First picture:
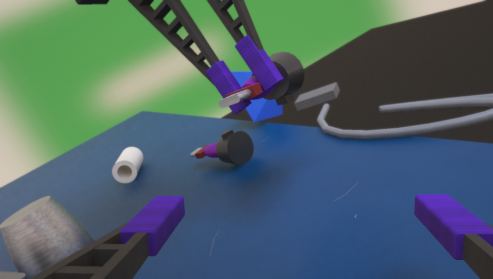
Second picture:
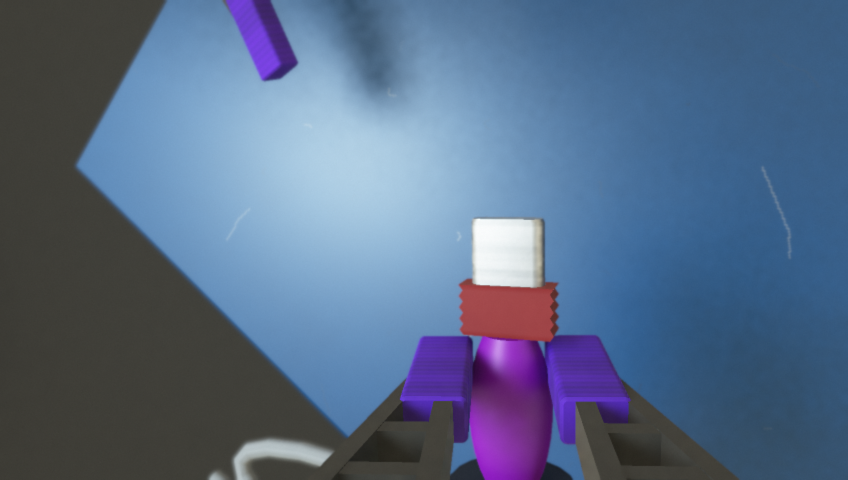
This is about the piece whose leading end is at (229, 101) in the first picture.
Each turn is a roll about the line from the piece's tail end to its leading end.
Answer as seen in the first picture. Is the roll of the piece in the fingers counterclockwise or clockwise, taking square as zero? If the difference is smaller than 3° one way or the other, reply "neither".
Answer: clockwise

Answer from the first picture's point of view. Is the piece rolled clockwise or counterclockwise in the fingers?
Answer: clockwise
